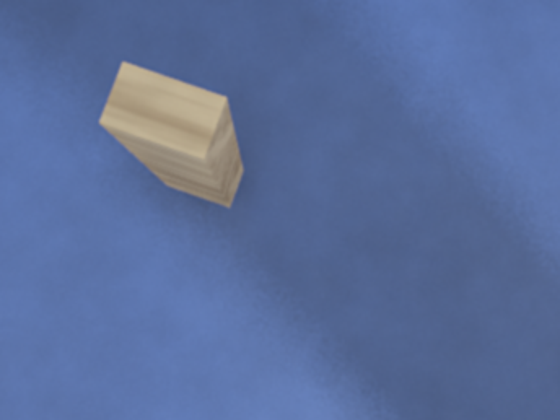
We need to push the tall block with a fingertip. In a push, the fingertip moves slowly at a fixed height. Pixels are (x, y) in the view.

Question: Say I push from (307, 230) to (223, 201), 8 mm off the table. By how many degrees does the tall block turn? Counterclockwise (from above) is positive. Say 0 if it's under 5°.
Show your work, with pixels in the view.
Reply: In the view, it goes mostly left.
The center of mass is at (189, 152). Projected to the push's height, it's at (203, 175).
The push's line passes below the center of mass.
Pushing left, below the center of mass, turns it clockwise.
Answer: -7
